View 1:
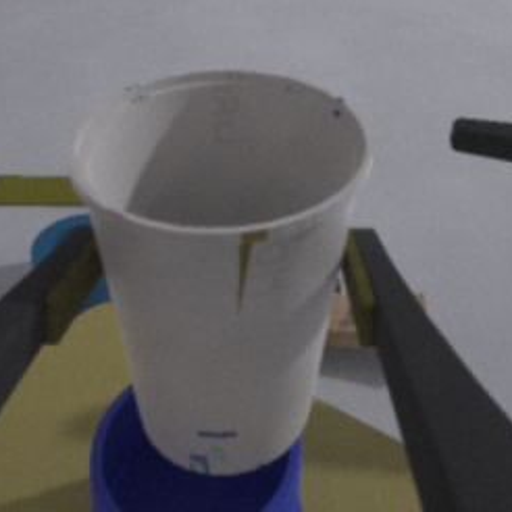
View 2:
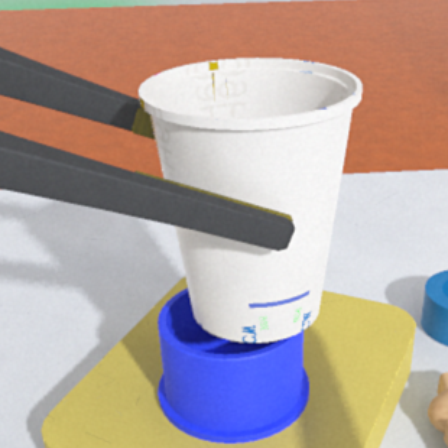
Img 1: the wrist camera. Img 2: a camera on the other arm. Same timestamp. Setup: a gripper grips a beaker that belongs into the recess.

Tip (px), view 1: (226, 392)
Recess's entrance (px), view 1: (197, 442)
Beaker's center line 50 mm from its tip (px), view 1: (223, 165)
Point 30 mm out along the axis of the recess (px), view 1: (198, 314)
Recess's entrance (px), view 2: (230, 315)
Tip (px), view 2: (256, 306)
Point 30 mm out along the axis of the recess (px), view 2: (226, 211)
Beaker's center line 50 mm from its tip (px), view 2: (251, 111)
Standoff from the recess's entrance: 0.0052 m
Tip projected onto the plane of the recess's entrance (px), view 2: (256, 323)
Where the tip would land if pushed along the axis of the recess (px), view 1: (225, 412)

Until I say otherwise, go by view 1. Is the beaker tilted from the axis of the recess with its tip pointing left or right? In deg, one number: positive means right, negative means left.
+2

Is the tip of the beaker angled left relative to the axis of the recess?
No

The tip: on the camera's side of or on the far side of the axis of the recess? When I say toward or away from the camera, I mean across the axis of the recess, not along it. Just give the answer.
Far side

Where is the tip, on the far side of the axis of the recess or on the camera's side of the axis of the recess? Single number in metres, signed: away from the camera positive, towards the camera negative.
+0.0059

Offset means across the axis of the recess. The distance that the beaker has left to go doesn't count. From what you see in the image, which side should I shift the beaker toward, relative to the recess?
The left

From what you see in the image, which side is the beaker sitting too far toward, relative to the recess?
The right
